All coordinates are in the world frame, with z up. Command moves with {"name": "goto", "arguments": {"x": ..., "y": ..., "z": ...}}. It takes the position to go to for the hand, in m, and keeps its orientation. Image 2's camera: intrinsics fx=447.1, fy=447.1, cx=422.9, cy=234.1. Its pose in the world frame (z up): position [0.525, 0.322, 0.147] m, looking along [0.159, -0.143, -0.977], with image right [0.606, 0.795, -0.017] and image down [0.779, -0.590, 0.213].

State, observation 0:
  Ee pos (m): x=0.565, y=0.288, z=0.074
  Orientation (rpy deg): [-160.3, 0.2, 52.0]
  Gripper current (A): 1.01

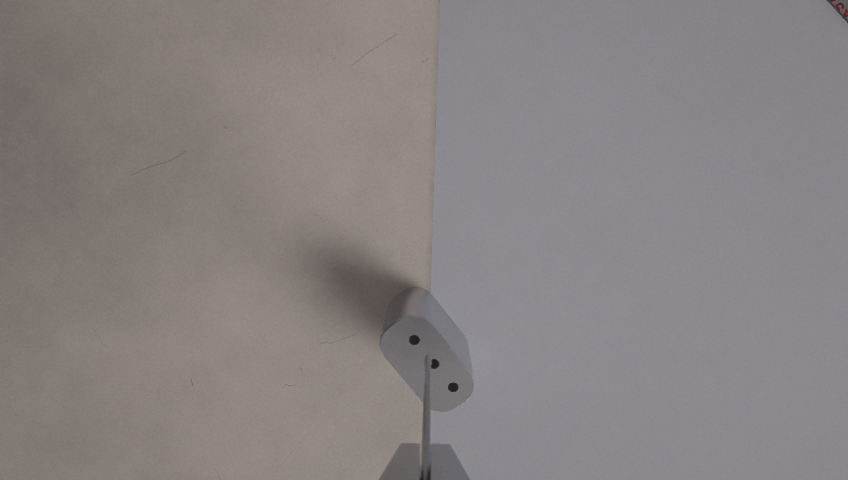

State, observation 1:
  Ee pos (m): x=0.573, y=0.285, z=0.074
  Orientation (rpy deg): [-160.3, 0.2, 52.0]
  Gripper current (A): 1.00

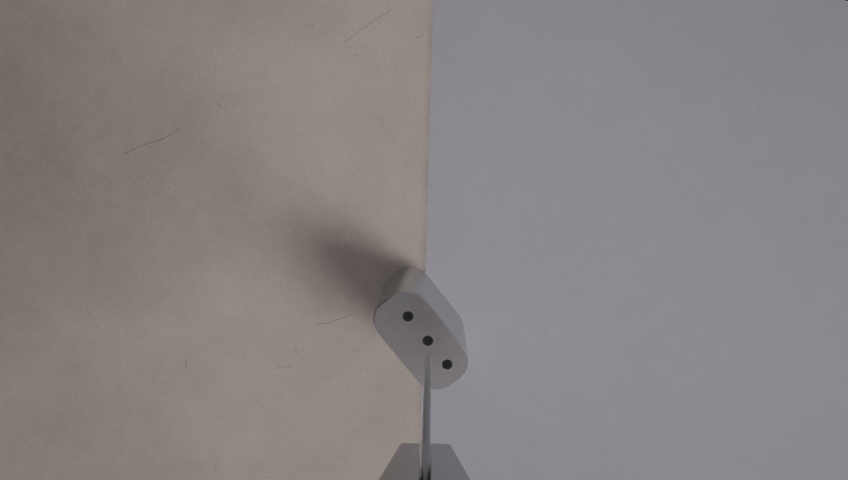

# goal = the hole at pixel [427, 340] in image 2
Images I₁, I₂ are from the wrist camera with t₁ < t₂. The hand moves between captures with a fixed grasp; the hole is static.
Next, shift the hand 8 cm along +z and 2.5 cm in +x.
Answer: {"name": "goto", "arguments": {"x": 0.598, "y": 0.285, "z": 0.154}}

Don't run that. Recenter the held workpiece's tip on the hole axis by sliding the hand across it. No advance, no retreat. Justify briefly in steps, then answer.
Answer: Now at x=0.573, y=0.285, z=0.074
Move by x=0.000, y=-0.001, z=0.000
x: 0.573 + 0.000 = 0.573
y: 0.285 - 0.001 = 0.284
z: 0.074 + 0.000 = 0.074
Final answer: {"name": "goto", "arguments": {"x": 0.573, "y": 0.284, "z": 0.074}}
